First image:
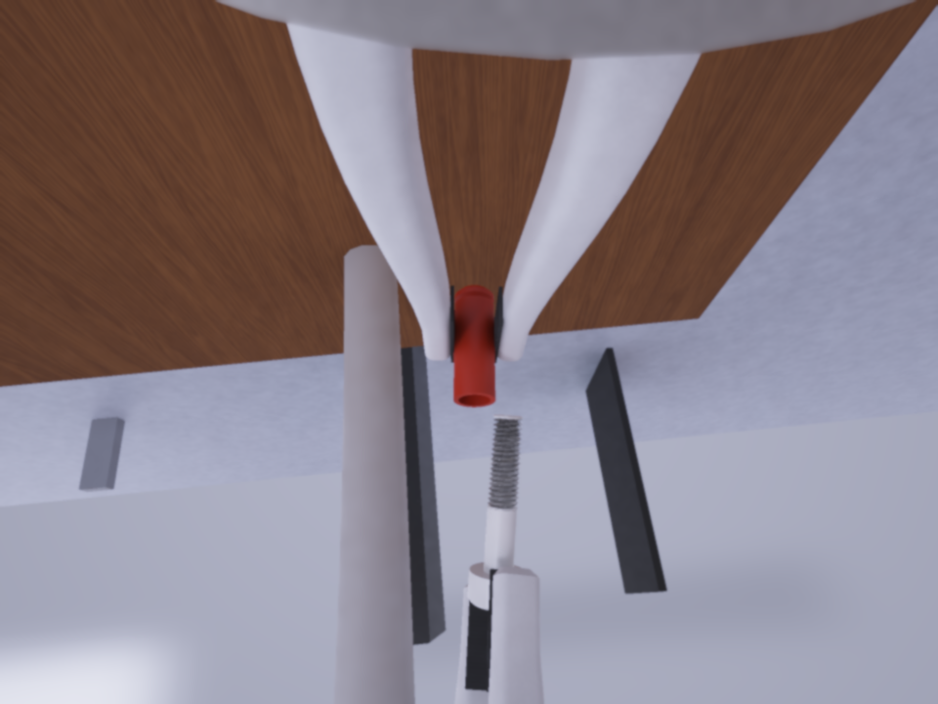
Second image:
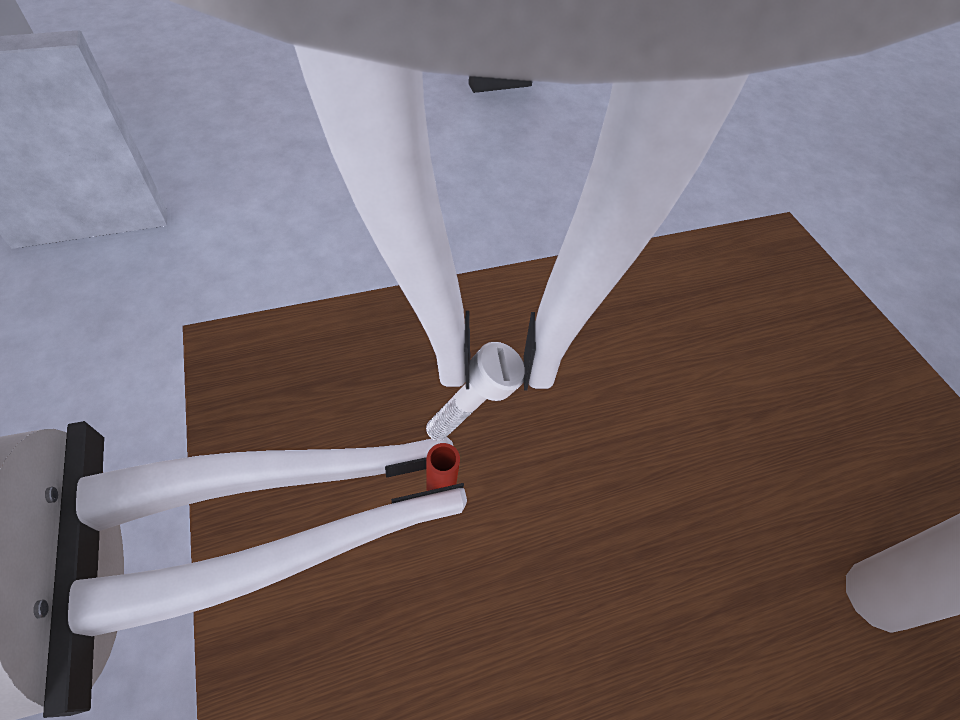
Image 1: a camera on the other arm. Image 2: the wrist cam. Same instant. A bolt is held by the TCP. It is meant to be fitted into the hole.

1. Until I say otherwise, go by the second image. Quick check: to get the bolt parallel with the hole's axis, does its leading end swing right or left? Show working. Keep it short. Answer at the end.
Leading end at [436, 430]
30 mm back along its center line: [475, 392]
If it were straight, that would be at [438, 390]
The difference has a component of 37.2 px right
At about 3.37 px/mm, that's 37.2 / 3.37 = 11.0 mm
Its back end leans asin(11.0 / 30) = 22° that way, so its leading end points left
Answer: right

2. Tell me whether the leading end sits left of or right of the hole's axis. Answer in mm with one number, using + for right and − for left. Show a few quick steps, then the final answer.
Leading end at [436, 430], hole at [443, 458]
Gap along the axis ≈ 4.3 mm
Pushed straight in, it lands at [436, 435]
Its miss has a component of 8.4 px left
Scale that way ≈ 2.92 px/mm
Offset = 8.4 / 2.92 = 2.9 mm
Answer: -2.9

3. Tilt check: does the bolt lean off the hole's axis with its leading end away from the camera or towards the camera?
towards

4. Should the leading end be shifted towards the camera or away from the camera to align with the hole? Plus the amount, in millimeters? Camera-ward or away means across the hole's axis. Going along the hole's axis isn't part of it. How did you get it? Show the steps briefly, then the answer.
The second image: leading end at [436, 430], hole at [443, 458]
The first image: leading end at [508, 415], hole at [474, 400]
Let g be the gap along the axis, d the offset away from the second image's camera, and s the offset to the right in the second image
s ≈ -2.9 mm
In the second image it looks 9.3 mm out along the axis: 0.34 g + 0.94 d + 0.02 s = 9.3
In the first image it looks 4.0 mm out along the axis: 0.94 g + 0.11 d + 0.33 s = 4.0
Solving: g = 4.3 mm, d = 8.4 mm
Answer: 8.4 mm towards

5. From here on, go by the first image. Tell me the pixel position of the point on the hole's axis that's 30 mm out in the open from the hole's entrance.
[474, 516]

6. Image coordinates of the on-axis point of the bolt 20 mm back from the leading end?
[503, 492]

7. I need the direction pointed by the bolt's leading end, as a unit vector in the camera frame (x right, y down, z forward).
[0.07, -1.00, 0.06]

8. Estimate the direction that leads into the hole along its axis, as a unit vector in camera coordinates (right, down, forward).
[0.00, -0.91, 0.42]

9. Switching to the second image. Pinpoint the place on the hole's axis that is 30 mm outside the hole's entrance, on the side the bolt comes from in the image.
[446, 423]

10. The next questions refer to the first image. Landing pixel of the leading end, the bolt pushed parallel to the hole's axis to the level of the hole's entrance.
[507, 400]

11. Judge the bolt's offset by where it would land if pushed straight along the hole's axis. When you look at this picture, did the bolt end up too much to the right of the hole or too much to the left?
right
